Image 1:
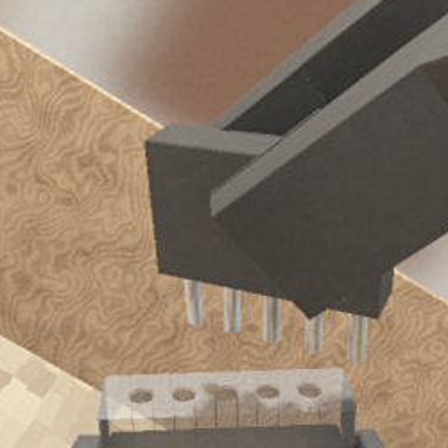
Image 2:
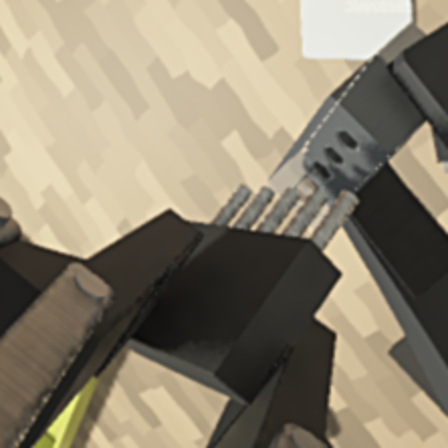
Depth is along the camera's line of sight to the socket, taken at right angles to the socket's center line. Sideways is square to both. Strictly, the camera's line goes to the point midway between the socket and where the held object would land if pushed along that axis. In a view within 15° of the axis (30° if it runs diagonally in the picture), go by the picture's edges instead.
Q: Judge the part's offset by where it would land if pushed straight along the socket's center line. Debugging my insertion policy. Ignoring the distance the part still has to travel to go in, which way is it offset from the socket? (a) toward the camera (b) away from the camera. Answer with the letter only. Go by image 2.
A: a
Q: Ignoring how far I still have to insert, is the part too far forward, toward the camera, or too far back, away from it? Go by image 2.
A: It's too far forward.
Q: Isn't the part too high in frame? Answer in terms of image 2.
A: Yes
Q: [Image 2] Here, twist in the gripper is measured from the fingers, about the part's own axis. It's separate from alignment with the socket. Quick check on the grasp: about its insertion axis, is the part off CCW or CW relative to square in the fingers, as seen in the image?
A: CW
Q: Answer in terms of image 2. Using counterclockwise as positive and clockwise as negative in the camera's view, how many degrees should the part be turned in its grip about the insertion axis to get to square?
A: +28°
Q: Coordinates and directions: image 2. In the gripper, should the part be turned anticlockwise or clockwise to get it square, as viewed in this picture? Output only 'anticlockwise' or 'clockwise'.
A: anticlockwise
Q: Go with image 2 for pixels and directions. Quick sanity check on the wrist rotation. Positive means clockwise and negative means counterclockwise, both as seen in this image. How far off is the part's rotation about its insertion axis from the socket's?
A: 28°
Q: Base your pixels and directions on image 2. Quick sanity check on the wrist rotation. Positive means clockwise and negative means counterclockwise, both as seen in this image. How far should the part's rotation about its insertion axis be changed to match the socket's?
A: -28°
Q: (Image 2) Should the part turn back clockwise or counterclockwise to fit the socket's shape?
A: counterclockwise
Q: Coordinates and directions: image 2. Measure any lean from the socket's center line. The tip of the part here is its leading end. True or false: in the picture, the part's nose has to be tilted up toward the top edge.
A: False
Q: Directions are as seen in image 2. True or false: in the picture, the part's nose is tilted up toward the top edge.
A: True
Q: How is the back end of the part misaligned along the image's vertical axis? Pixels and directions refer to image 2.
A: Tilted down
